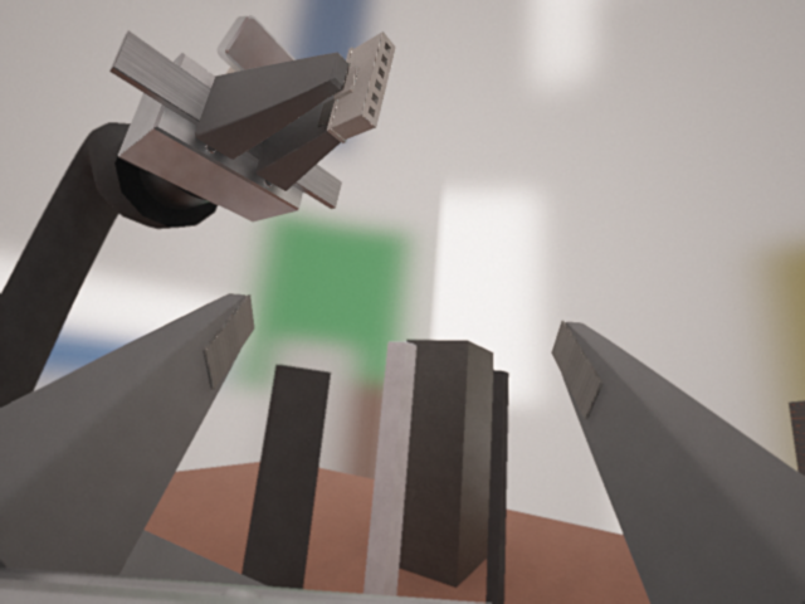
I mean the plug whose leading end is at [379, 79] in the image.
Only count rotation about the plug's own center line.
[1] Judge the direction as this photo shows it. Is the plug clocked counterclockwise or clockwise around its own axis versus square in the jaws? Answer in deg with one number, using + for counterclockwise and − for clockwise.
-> 0
